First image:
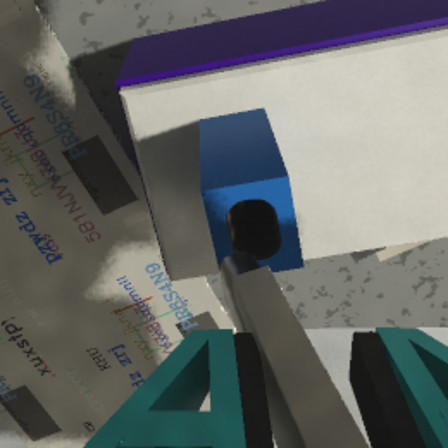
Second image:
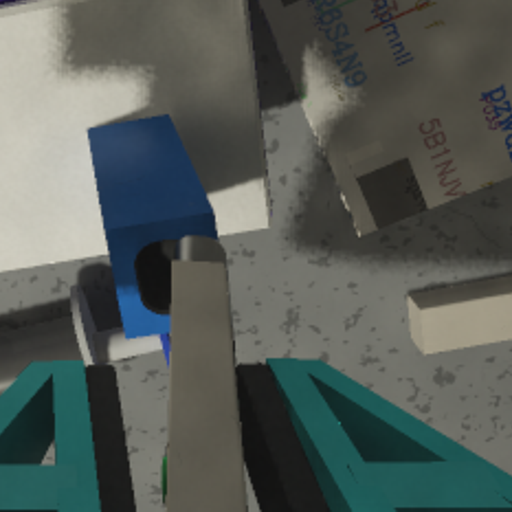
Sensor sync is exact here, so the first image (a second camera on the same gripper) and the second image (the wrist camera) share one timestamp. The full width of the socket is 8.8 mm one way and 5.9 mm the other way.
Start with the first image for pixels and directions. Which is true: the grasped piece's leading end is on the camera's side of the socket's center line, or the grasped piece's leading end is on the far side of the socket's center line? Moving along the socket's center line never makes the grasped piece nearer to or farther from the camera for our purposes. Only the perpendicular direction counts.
far side
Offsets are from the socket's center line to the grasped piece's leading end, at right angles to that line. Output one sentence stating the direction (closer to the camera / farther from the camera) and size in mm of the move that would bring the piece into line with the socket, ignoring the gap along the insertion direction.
Move it 4 mm closer to the camera.
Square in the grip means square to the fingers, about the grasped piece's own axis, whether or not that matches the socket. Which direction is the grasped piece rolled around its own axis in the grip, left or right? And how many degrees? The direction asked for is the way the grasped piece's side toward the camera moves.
left, 7°
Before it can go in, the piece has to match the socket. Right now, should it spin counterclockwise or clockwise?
counterclockwise
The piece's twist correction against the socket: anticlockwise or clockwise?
The twist correction is anticlockwise.
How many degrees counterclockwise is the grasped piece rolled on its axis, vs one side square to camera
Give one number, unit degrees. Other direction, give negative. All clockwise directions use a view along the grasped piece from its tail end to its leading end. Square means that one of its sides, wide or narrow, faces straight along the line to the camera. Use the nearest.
-13
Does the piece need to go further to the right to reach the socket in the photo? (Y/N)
Y
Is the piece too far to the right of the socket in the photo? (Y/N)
N
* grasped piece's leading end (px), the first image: (239, 277)
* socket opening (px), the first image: (253, 230)
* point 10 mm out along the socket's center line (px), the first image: (265, 293)
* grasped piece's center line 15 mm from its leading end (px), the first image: (292, 393)
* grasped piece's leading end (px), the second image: (200, 267)
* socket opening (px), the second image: (168, 277)
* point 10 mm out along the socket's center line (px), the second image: (194, 364)
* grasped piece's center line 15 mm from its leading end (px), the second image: (207, 423)
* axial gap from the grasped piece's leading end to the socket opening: 3 mm
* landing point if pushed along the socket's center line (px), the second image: (191, 243)
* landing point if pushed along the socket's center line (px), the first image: (236, 257)
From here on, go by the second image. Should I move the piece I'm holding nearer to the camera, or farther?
I should move it farther.
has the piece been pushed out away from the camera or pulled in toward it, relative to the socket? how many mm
pulled in toward the camera, 3 mm
